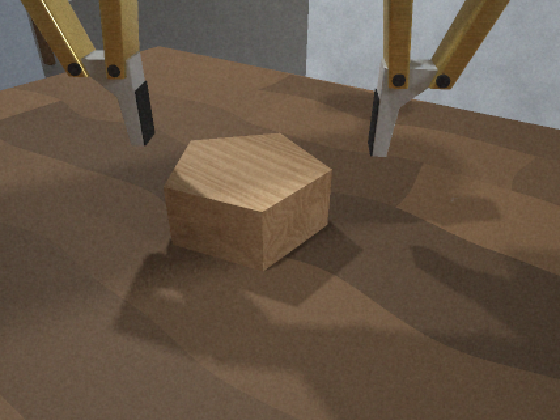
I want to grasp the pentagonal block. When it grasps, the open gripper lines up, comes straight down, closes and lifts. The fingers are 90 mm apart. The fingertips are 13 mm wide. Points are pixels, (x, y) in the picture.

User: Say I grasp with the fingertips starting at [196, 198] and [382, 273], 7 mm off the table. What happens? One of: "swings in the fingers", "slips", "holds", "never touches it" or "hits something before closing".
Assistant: hits something before closing
